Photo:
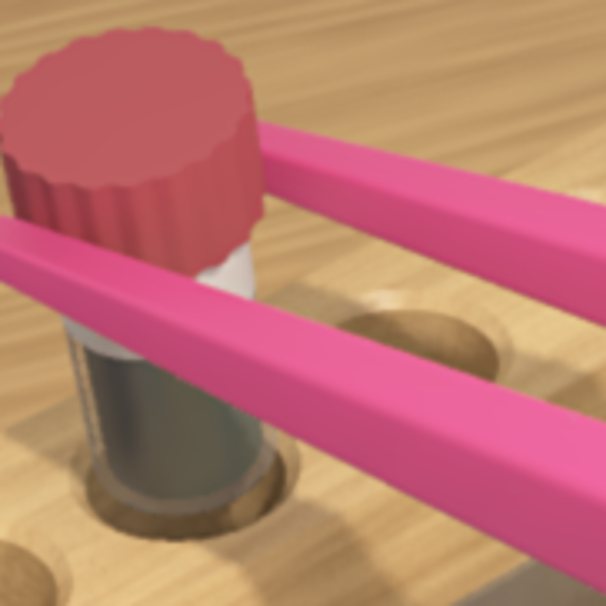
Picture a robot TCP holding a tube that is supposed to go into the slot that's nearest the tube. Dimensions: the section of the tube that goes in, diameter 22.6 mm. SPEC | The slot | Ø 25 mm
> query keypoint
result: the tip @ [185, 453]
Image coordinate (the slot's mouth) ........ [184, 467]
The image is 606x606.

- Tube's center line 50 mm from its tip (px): [126, 130]
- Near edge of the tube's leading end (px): [191, 512]
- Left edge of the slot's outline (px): [83, 476]
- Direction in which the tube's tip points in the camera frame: [0.19, 0.69, 0.70]
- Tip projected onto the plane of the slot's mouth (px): [187, 477]
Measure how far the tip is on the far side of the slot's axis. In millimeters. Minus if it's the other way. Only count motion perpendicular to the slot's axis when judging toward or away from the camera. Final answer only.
-2.0
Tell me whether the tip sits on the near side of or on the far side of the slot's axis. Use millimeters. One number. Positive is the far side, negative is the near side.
-2.0
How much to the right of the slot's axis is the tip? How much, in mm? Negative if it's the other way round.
+0.3
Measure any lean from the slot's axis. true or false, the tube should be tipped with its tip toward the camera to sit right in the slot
true
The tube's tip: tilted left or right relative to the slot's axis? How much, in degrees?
Right, 4°
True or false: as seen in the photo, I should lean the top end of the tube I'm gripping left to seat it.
False
